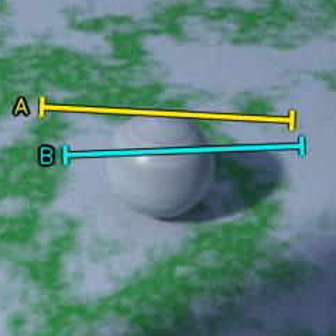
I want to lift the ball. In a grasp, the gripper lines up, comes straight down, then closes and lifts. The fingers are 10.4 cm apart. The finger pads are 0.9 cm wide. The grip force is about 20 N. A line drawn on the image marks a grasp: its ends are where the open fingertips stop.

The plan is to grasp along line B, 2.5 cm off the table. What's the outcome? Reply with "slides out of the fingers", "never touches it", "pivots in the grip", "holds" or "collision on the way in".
holds
